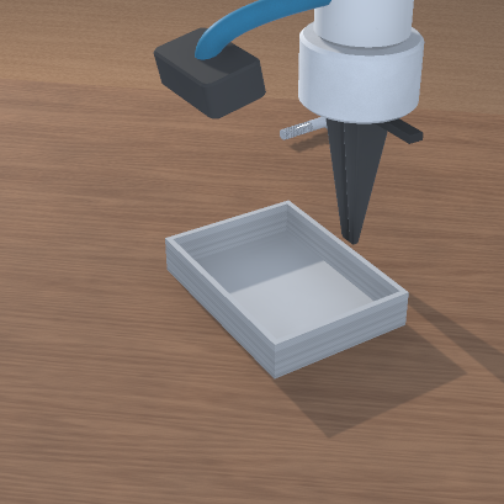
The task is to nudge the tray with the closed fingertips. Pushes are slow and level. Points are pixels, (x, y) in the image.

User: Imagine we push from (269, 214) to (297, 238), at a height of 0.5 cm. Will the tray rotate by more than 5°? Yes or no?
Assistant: Yes
